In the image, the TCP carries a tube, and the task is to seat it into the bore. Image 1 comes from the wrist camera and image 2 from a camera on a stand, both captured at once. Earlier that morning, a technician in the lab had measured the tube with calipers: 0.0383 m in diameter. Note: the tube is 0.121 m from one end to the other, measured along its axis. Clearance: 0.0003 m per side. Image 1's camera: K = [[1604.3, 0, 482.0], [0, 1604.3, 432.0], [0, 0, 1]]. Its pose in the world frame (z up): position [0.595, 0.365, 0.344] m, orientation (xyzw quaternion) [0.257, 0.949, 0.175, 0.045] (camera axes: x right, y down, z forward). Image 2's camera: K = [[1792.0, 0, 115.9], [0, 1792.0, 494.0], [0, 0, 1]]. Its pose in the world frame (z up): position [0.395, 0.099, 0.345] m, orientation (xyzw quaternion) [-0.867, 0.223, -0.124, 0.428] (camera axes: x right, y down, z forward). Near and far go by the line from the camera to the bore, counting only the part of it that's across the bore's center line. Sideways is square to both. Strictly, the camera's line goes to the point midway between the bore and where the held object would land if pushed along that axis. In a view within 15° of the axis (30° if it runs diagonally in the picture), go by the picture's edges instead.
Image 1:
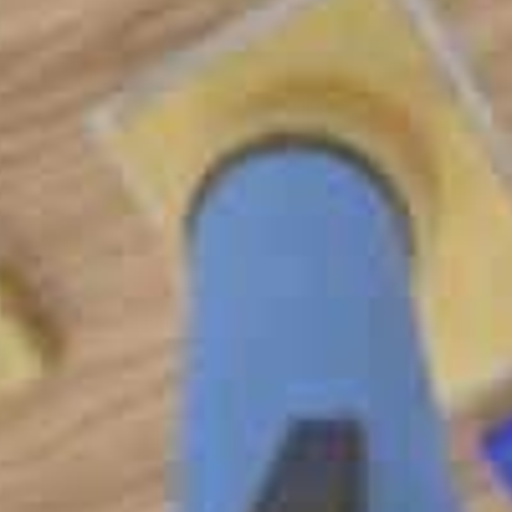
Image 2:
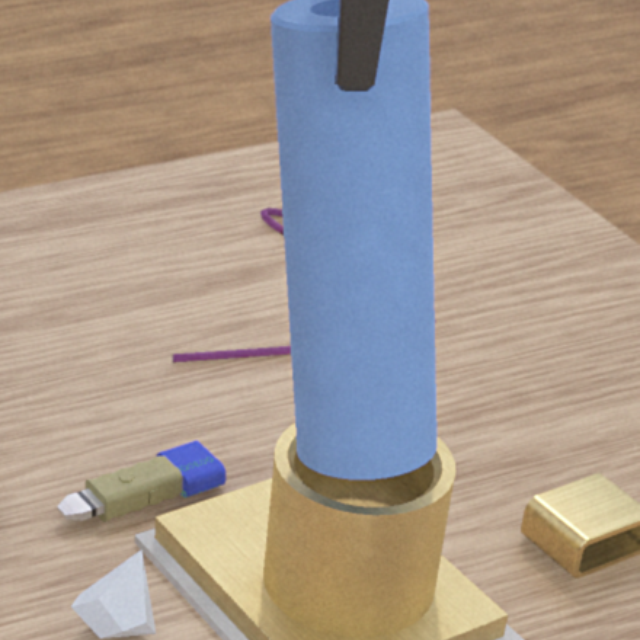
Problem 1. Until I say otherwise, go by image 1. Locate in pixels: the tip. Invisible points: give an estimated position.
[296, 252]
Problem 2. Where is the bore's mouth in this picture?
[299, 246]
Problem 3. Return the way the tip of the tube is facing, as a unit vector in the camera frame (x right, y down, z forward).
[-0.13, -0.49, 0.86]
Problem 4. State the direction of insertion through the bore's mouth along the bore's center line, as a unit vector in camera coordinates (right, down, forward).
[0.00, -0.36, 0.93]
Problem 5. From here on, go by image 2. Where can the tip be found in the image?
[366, 446]
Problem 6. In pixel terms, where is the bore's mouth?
[364, 460]
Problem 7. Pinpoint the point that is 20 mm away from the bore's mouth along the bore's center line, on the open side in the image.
[372, 400]
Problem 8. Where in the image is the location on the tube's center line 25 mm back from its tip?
[363, 363]
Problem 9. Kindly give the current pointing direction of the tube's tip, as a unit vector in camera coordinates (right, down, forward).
[0.10, 0.88, 0.47]
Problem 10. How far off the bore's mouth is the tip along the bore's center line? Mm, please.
4.6 mm
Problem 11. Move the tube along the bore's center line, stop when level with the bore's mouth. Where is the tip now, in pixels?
[364, 460]
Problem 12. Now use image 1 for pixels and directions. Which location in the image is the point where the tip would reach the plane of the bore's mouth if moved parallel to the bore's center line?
[299, 246]
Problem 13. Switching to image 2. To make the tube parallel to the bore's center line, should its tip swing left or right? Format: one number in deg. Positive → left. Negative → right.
9
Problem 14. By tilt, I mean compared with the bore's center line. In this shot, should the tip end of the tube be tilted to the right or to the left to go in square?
It should be tilted to the left.
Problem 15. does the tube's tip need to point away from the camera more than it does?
yes
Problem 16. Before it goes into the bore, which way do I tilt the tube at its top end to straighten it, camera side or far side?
Camera side
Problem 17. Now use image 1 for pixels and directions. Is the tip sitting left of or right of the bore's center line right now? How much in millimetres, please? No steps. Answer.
0.0 mm
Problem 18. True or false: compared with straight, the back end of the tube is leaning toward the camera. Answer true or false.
false
